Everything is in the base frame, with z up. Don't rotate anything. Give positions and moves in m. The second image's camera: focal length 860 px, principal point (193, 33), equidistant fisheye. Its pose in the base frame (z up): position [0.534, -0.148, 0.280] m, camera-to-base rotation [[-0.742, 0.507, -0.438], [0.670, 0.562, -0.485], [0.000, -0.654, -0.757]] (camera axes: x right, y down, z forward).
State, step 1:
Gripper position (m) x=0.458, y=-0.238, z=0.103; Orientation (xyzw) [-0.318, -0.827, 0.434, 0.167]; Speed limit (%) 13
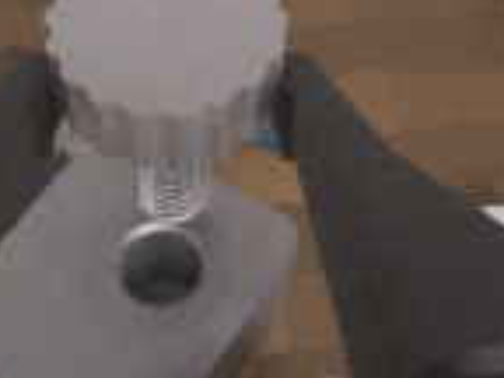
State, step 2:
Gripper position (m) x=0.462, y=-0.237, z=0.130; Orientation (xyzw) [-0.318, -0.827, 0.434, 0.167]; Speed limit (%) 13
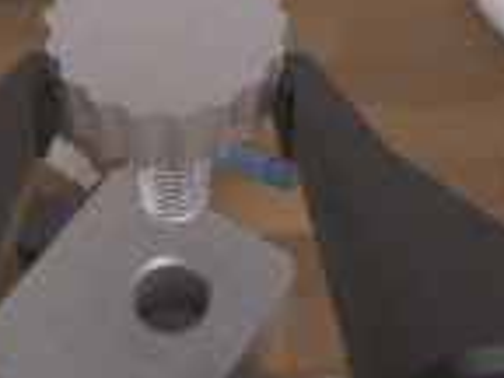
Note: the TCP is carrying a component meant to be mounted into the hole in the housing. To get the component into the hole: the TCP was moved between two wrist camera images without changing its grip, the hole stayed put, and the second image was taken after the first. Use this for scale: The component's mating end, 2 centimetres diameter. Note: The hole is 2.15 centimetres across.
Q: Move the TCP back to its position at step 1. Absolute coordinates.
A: x=0.458, y=-0.238, z=0.103
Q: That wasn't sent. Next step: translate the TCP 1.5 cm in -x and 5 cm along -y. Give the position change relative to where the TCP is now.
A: x=-0.015, y=-0.050, z=0.000
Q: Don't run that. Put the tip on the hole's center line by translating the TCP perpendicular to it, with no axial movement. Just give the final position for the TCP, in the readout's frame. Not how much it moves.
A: x=0.472, y=-0.227, z=0.130
